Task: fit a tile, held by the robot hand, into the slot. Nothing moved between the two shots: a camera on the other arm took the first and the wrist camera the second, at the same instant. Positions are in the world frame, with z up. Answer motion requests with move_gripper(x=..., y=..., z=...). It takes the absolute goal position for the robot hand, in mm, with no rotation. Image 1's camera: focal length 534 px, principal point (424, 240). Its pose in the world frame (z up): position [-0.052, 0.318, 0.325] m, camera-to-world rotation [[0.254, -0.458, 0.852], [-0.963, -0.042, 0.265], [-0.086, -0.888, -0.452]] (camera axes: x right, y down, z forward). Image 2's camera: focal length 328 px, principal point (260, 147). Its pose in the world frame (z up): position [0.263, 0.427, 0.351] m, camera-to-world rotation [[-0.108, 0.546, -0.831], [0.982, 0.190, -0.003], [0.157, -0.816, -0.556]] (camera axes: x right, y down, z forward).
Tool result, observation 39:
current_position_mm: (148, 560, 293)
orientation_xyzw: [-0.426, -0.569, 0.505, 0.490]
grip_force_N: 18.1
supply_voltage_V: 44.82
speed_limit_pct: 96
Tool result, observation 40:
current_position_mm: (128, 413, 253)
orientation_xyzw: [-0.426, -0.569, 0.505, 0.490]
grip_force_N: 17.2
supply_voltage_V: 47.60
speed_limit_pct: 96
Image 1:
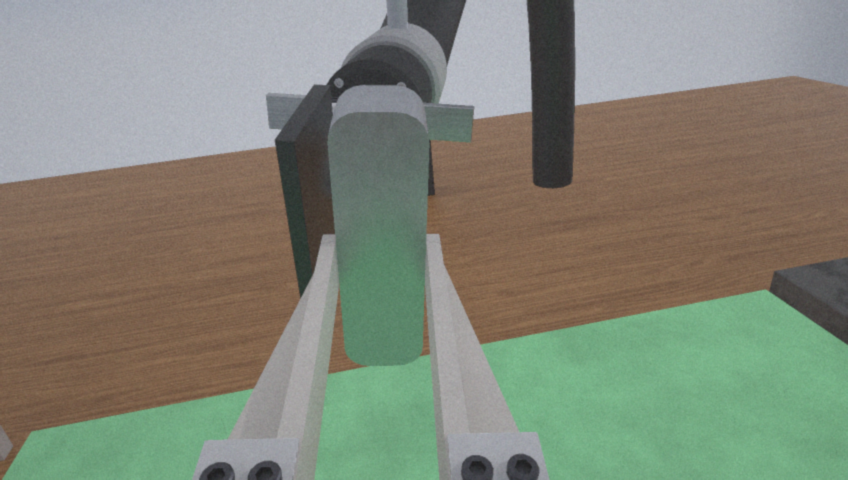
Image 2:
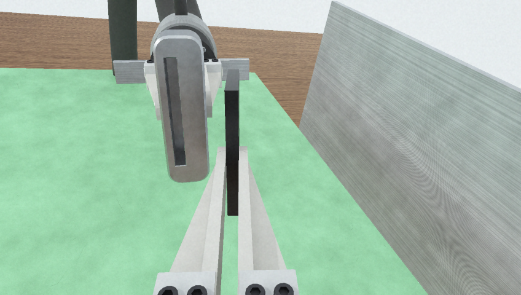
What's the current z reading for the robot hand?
253 mm
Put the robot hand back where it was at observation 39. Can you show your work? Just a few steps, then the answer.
Now at (128, 413, 253)
Move by (20, 147, 40)
x: 128 + 20 = 148
y: 413 + 147 = 560
z: 253 + 40 = 293
=> move_gripper(x=148, y=560, z=293)
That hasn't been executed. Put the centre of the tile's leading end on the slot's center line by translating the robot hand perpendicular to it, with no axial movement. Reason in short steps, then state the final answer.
Now at (128, 413, 253)
Move by (10, -33, 3)
x: 128 + 10 = 138
y: 413 - 33 = 380
z: 253 + 3 = 256
=> move_gripper(x=138, y=380, z=256)
